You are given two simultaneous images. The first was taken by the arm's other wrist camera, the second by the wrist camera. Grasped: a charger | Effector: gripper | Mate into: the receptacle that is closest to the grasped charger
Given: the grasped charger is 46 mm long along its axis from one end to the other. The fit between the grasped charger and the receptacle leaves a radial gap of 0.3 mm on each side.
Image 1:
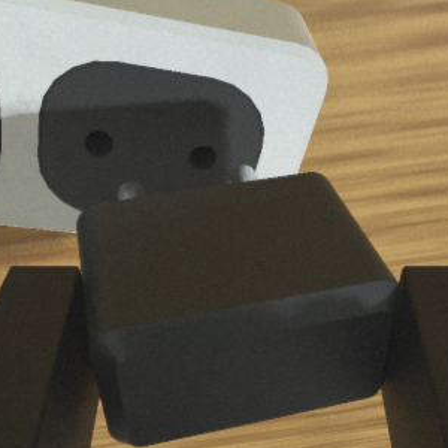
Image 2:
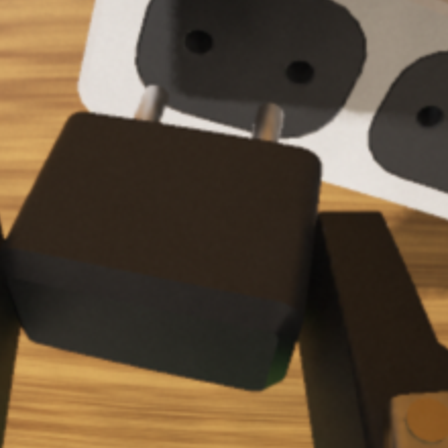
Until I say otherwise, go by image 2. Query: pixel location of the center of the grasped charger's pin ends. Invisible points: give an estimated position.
(213, 102)

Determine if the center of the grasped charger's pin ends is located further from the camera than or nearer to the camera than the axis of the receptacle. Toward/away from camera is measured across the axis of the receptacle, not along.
further

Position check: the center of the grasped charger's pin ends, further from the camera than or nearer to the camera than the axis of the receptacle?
further

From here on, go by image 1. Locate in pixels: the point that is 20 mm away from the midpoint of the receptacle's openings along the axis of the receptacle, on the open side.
(155, 219)

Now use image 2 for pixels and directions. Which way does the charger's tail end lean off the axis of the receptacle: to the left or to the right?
left

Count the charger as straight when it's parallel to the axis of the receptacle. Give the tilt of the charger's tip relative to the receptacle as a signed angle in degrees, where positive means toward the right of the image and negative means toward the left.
+7.5°

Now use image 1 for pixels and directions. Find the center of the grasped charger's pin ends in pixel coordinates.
(187, 182)

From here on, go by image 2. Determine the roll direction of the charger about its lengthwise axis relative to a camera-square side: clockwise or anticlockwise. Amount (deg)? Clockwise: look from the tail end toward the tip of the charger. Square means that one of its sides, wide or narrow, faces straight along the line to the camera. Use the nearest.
anticlockwise, 10.6°

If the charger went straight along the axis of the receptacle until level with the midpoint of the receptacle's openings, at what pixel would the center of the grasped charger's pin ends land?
(217, 62)

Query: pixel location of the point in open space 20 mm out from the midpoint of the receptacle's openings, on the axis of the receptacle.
(248, 125)

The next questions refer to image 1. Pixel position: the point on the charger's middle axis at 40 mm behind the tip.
(247, 348)

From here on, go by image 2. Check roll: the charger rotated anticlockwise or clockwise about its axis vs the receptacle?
anticlockwise

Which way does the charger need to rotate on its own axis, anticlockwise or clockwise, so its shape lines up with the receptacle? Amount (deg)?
clockwise, 13.7°

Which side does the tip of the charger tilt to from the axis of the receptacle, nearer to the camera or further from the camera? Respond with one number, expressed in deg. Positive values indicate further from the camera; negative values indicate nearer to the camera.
-3.7

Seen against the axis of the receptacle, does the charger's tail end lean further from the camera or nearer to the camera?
further

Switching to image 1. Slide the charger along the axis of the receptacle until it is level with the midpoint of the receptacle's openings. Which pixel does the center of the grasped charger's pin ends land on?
(182, 143)

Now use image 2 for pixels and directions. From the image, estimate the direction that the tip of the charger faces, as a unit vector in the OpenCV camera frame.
[0.25, -0.75, 0.61]

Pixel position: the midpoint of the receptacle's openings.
(249, 58)

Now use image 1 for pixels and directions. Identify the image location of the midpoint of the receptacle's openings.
(152, 151)
